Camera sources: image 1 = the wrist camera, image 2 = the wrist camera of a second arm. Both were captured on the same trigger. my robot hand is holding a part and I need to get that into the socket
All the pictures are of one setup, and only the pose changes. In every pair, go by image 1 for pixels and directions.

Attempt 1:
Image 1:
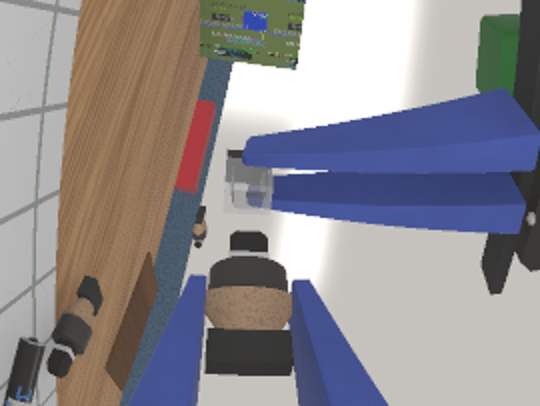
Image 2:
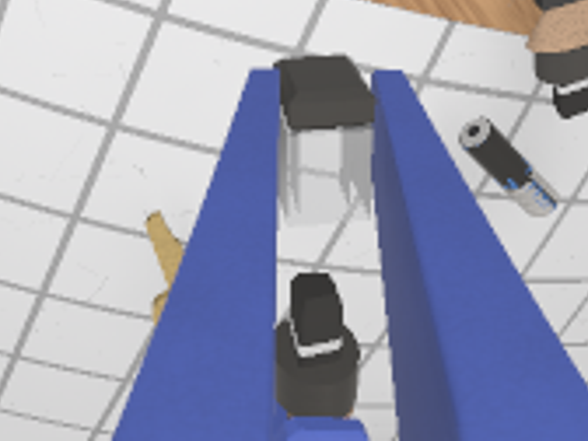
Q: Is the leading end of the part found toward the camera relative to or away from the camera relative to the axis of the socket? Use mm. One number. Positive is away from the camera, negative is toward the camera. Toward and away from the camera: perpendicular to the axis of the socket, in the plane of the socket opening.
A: 0.0
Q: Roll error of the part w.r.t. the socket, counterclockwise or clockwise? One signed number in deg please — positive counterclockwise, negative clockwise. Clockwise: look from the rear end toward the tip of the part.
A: 0.0
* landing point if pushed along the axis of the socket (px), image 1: (247, 200)
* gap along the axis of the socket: 19.4 mm

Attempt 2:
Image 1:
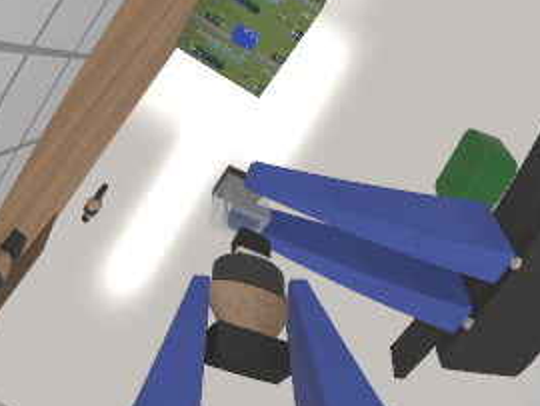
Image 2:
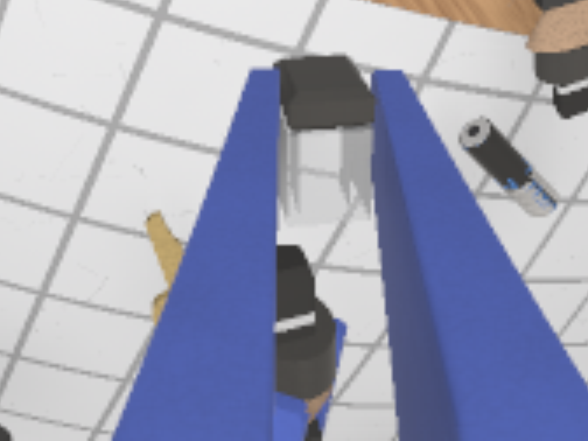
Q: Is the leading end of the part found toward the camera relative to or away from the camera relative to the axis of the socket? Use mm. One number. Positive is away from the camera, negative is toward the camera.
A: -4.4
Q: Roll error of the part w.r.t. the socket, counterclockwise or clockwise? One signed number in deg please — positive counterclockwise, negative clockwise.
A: -2.1
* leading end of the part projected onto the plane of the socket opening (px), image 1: (248, 213)
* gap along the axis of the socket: 12.0 mm

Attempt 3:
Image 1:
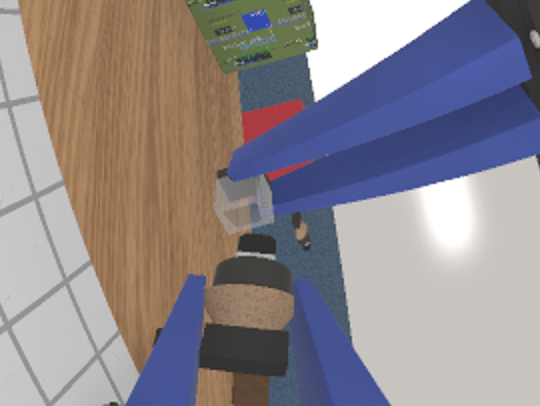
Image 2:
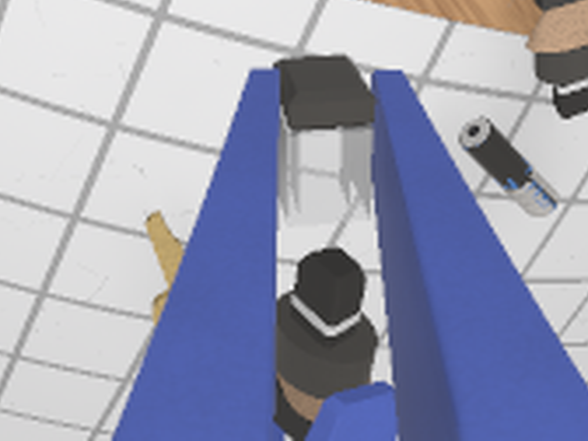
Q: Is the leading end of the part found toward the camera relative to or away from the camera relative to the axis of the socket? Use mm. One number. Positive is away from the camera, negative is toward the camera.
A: +1.0
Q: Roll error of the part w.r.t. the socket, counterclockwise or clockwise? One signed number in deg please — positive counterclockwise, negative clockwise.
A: -24.9
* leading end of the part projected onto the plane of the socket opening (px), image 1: (257, 217)
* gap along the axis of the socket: 11.4 mm
